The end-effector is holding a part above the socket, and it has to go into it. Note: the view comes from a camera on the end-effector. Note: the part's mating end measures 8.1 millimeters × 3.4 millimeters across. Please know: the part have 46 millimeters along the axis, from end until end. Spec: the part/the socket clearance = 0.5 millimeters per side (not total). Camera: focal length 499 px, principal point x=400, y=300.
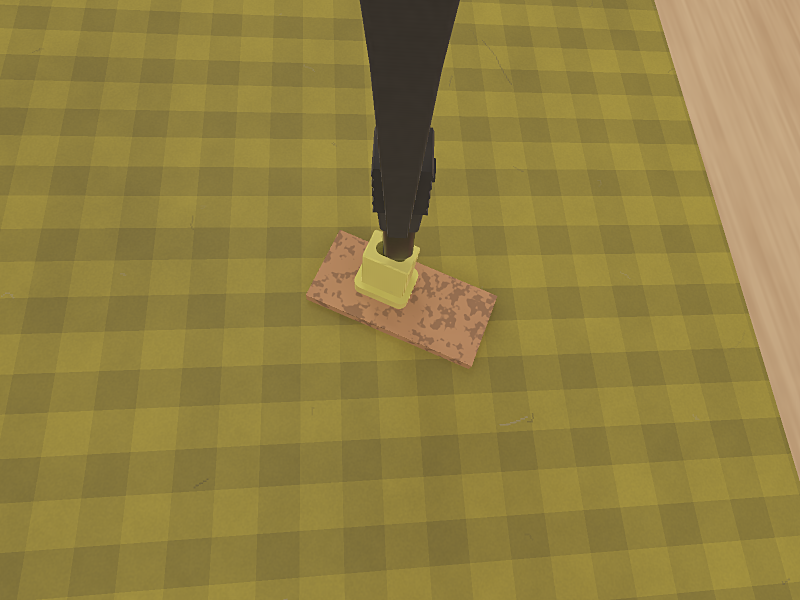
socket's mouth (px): x=391, y=251
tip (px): x=397, y=256
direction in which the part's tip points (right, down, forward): [-0.03, 0.35, 0.94]
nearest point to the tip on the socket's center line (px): x=392, y=248
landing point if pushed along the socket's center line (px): x=397, y=259
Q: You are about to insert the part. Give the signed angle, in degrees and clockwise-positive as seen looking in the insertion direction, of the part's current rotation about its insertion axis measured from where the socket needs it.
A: -20°
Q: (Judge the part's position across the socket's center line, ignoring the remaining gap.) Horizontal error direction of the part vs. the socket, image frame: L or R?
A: R
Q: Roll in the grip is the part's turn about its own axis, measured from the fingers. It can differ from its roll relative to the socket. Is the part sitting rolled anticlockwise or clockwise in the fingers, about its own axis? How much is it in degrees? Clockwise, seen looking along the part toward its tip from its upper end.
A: 0°
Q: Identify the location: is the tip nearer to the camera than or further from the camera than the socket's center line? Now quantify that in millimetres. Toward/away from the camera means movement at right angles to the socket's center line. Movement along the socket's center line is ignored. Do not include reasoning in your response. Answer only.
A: nearer, 2 mm
